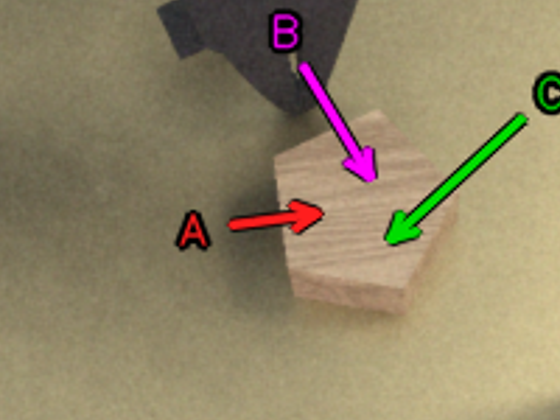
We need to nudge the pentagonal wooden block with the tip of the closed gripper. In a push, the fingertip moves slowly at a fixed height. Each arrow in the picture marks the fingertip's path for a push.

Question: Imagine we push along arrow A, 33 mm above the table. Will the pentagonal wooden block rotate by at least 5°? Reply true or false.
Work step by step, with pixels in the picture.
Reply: The push goes from (232, 224) to (316, 213).
In the picture, it goes mostly right.
The center of mass is at (362, 217). Projected to the push's height, it's at (361, 207).
The push's line passes through the center of mass.
Pushing right, through the center of mass, slides it with almost no turn.
Answer: false
